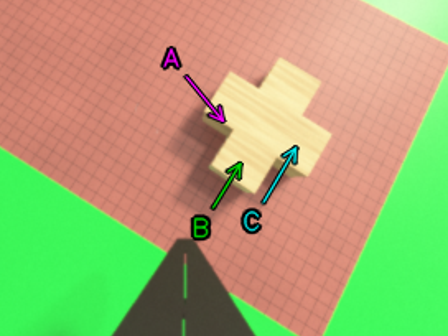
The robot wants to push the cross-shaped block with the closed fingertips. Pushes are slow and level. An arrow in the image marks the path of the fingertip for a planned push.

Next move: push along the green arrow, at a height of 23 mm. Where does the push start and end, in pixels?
From (213, 207) to (240, 163)

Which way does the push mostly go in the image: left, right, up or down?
up

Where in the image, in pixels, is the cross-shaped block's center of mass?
(262, 126)

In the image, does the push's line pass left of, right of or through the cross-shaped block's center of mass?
Through it

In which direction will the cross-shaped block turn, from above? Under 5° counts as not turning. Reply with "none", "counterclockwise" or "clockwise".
none
